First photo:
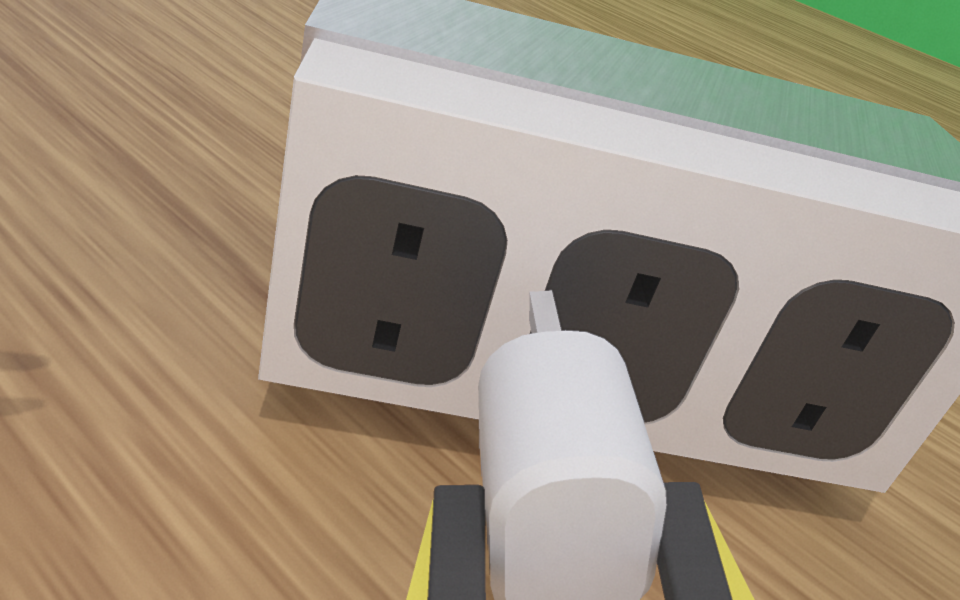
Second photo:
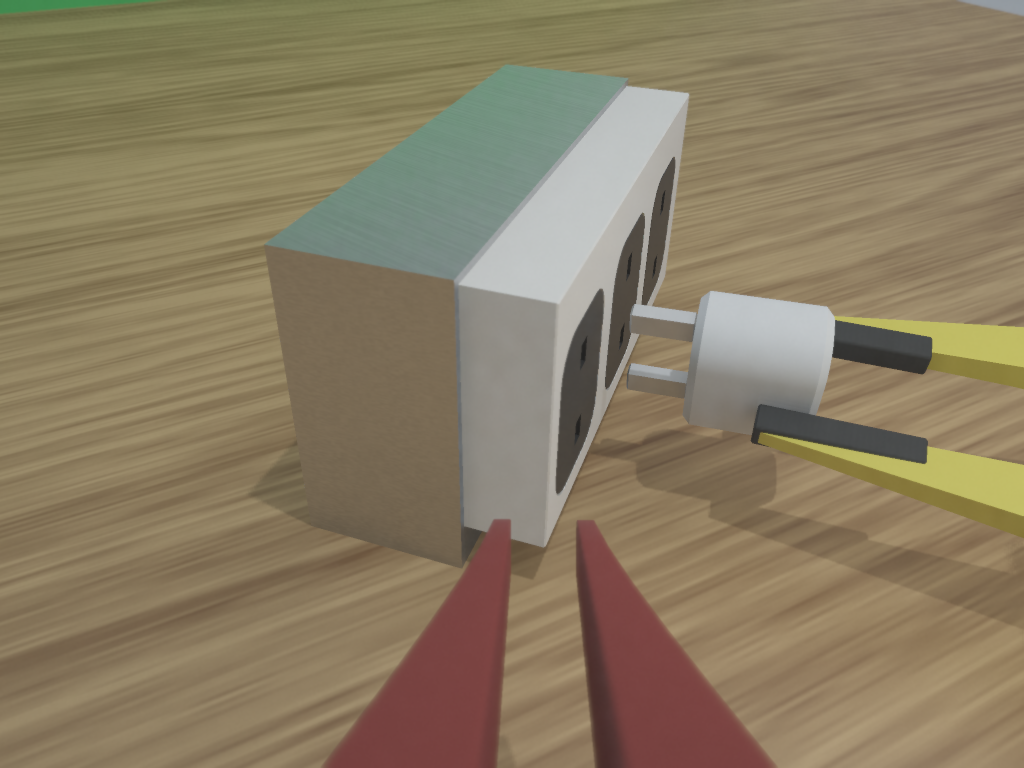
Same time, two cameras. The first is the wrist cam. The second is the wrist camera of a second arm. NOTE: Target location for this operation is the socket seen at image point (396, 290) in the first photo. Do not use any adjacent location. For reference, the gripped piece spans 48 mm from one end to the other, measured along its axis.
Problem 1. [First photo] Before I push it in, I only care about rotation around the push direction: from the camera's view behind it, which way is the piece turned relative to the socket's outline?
Counterclockwise
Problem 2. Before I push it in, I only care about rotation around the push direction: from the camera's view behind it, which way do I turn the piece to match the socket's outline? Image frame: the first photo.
Clockwise
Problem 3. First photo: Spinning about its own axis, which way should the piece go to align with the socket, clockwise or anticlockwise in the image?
It should go clockwise.
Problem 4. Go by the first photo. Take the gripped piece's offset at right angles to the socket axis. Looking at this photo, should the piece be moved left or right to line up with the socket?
It should be moved left.
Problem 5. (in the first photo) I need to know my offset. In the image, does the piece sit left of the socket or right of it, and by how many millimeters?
Right of it, 27.0 mm
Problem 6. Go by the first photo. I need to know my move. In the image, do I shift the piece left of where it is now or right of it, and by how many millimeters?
Left of it, 27.0 mm
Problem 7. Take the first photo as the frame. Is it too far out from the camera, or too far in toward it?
Too far out from the camera, 9.6 mm.
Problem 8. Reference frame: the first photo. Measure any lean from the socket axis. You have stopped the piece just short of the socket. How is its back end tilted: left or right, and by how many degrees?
Right, 3°
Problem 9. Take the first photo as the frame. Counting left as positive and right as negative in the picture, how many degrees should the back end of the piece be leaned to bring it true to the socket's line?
3°
